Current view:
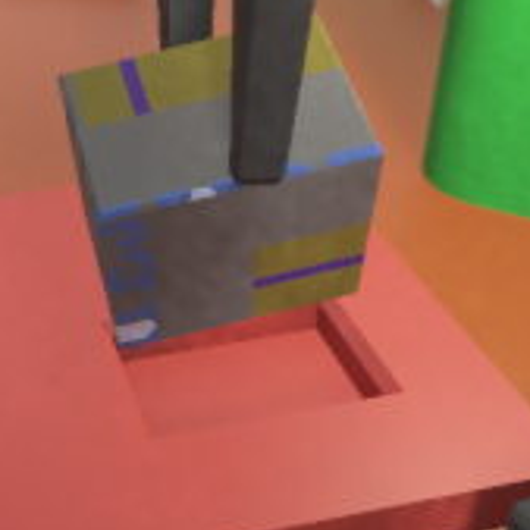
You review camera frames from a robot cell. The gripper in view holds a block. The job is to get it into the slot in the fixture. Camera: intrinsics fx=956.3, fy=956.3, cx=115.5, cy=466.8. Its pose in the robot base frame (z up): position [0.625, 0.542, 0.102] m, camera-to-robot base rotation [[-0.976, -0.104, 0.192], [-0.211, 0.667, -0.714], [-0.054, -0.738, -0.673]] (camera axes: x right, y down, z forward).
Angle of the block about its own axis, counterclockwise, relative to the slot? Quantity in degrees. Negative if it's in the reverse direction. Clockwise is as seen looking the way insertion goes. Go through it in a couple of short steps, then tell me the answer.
Across its lower end, its midline runs from (106, 281) to (325, 229)
Matched to the slot, that would run from (106, 284) to (323, 226)
So it's rolled about 2° clockwise
So: -2
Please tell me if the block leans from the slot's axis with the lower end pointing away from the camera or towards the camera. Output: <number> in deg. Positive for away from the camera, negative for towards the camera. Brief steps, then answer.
If it were straight, the block would be seen about 60° from end-on
It's seen about 39° from end-on
Its rear end leans 60 - 39 = 21° towards the camera, so its lower end points away from the camera
So: 21
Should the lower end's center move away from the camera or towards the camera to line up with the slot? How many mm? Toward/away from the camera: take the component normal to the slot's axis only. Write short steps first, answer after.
Lower end at (215, 255), slot at (241, 355)
Gap along the axis ≈ 16.3 mm
Pushed straight in, it lands at (214, 342)
Its miss has a component of 12.7 px away from the camera
Scale that way ≈ 3.53 px/mm
Offset = 12.7 / 3.53 = 3.6 mm
So: Towards, 3.6 mm
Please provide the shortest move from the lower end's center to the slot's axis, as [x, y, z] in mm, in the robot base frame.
[-5.0, 3.1, 0.0]
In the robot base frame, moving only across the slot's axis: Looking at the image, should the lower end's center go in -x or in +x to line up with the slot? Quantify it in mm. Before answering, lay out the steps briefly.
Move right ≈ 4.6 mm, along [-0.99, -0.11, 0.00]
Move away from the camera ≈ -3.6 mm, along [0.11, -0.99, 0.00]
x: 4.6 × -0.99 + -3.6 × 0.11 = -4.9 mm
So: -x, 4.9 mm
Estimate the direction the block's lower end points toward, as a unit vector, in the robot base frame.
[0.02, -0.35, -0.94]
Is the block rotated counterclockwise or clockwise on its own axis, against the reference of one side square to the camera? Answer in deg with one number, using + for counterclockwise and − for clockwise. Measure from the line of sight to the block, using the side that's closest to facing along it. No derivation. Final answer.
14
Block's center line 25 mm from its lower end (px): (213, 132)
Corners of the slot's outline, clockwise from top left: (110, 326), (319, 291), (387, 386), (150, 430)
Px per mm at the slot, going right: 6.2
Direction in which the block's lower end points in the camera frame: [0.11, 0.45, 0.88]
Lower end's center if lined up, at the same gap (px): (245, 267)
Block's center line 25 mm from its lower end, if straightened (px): (218, 94)
